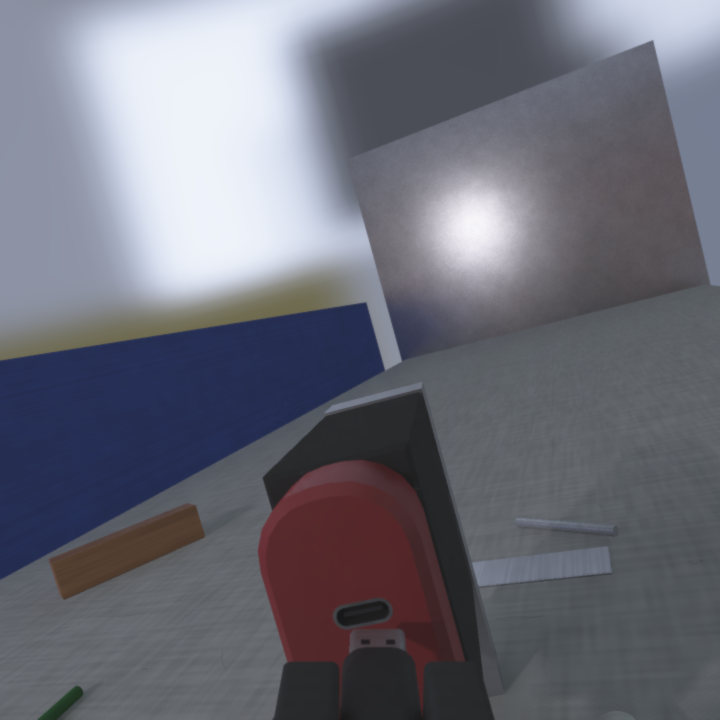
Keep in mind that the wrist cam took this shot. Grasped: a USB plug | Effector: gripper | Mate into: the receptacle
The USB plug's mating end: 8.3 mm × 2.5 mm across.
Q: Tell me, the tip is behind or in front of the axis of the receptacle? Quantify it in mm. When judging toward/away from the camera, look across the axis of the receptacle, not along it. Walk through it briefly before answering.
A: Tip at (377, 635), receptacle at (362, 613)
Gap along the axis ≈ 6.7 mm
Pushed straight in, it lands at (381, 612)
Its miss has a component of 5.6 px toward the viewer
Scale that way ≈ 5.77 px/mm
Offset = 5.6 / 5.77 = 1.0 mm
=> 1.0 mm in front
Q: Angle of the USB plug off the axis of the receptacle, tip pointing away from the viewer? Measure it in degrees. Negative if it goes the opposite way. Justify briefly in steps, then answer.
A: Tip at (377, 635)
10 mm back along its center line: (379, 682)
If it were straight, that would be at (369, 674)
The difference has a component of 5.2 px away from the viewer
At about 6.85 px/mm, that's 5.2 / 6.85 = 0.8 mm
Its back end leans asin(0.8 / 10) = 5° that way, so its tip points toward the viewer
=> -5
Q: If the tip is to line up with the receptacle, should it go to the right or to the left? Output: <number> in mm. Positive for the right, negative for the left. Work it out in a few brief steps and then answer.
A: Tip at (377, 635), receptacle at (362, 613)
Gap along the axis ≈ 6.7 mm
Pushed straight in, it lands at (381, 612)
Its miss has a component of 18.3 px to the right
Scale that way ≈ 6.18 px/mm
Offset = 18.3 / 6.18 = 3.0 mm
=> -3.0
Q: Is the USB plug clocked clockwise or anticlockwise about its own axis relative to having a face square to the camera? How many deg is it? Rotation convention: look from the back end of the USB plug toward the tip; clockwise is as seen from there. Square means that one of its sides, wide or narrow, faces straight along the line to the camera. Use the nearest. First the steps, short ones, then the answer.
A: Across its tip, its midline runs from (350, 635) to (404, 635)
Square to the camera, that would run from (350, 636) to (404, 633)
So it's rolled about 3° clockwise
=> 3° clockwise
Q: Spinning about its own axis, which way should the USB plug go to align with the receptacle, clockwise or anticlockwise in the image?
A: It should go anticlockwise.
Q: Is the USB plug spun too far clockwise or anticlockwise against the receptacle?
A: clockwise
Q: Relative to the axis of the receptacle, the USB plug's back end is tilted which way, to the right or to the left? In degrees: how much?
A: 8° right
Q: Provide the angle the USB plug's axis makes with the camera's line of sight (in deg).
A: 36
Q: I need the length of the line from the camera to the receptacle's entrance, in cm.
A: 10.6 cm
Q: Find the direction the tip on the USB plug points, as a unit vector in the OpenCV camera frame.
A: [0.00, -0.21, 0.98]
